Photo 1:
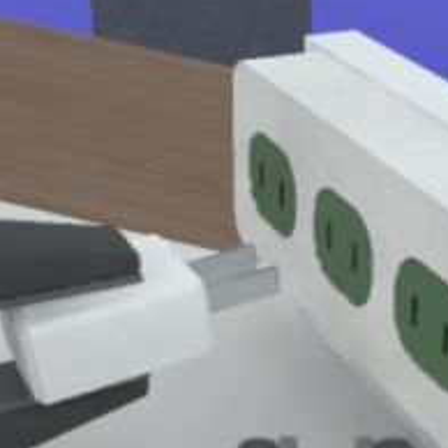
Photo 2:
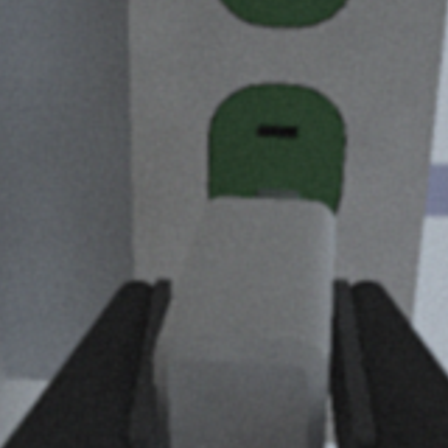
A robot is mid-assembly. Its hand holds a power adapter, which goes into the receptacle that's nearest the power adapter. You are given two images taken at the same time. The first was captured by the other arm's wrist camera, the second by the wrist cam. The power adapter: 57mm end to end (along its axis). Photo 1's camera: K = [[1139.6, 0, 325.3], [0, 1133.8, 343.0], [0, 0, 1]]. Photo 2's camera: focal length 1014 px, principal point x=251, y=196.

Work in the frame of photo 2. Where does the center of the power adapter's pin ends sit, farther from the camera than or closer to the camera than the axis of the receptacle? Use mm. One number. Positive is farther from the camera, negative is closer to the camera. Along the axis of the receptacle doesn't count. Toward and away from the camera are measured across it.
+2.7
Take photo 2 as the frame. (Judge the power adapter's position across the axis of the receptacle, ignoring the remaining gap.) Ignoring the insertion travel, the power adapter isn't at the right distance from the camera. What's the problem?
It's too far from the camera.
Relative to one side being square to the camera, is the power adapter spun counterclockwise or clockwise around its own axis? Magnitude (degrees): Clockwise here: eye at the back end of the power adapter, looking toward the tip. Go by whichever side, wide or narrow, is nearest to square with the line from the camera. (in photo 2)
8 deg counterclockwise
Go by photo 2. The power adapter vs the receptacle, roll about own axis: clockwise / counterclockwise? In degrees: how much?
2 deg counterclockwise
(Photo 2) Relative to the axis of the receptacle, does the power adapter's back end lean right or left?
left
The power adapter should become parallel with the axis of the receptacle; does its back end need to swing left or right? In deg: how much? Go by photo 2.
6 deg right
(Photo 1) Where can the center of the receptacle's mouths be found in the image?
x=341, y=246
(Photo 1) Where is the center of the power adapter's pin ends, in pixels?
x=267, y=267
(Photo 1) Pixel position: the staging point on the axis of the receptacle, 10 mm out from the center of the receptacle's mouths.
x=302, y=254
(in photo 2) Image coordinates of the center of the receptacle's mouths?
x=275, y=165
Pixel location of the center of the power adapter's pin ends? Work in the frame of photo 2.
x=277, y=229
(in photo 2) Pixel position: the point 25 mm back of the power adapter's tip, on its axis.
x=264, y=309
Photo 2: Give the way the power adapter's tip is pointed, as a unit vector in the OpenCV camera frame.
[0.10, -0.41, 0.91]
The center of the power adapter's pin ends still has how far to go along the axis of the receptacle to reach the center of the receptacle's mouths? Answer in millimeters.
20.0 mm
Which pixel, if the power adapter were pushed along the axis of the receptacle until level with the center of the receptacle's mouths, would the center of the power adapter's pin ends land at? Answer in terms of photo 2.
x=275, y=179
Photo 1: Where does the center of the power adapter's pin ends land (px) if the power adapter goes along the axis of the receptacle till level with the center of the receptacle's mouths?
x=346, y=251
